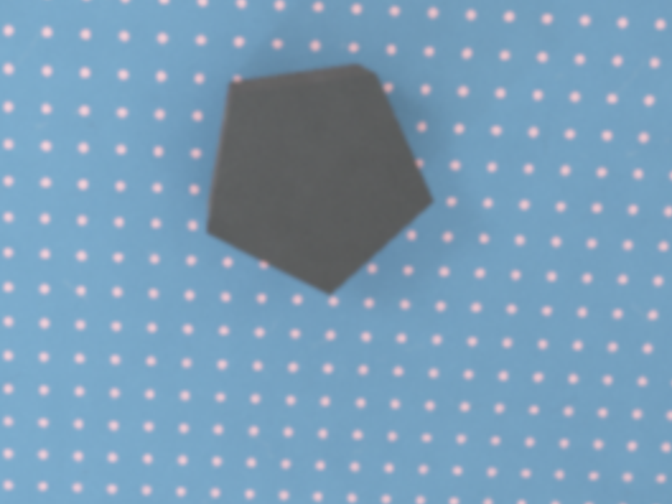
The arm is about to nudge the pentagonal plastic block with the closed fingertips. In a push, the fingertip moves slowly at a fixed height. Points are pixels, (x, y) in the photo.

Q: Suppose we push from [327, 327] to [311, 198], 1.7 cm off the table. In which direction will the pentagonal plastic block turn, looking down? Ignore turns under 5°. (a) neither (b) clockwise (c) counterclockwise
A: a

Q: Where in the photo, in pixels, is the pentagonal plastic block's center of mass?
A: [309, 169]

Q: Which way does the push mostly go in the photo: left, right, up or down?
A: up
